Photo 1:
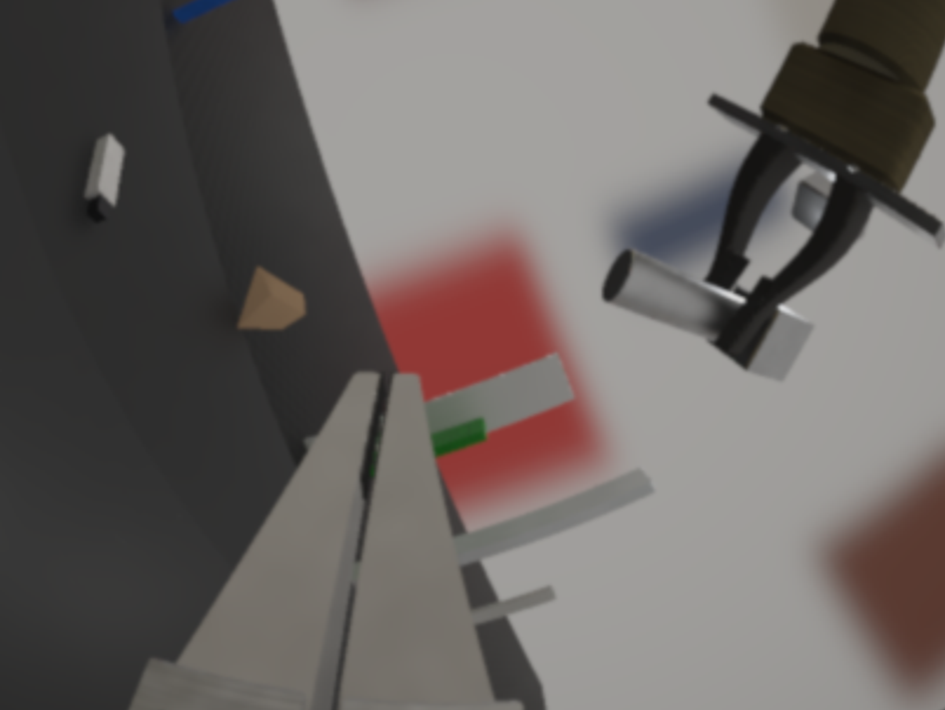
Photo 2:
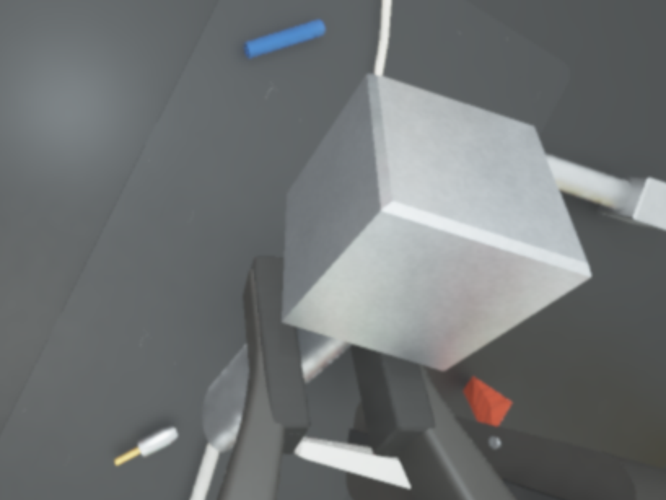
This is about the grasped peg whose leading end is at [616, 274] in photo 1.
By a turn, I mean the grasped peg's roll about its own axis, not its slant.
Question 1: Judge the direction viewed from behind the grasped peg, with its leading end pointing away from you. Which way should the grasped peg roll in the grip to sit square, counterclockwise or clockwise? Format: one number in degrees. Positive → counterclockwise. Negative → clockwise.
9.4
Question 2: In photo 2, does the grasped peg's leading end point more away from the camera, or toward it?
away
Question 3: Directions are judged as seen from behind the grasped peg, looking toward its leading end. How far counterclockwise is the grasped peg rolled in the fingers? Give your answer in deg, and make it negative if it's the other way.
-9.4
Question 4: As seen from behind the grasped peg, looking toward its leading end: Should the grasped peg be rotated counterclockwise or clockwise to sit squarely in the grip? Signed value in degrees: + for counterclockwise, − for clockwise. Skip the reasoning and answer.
9.4
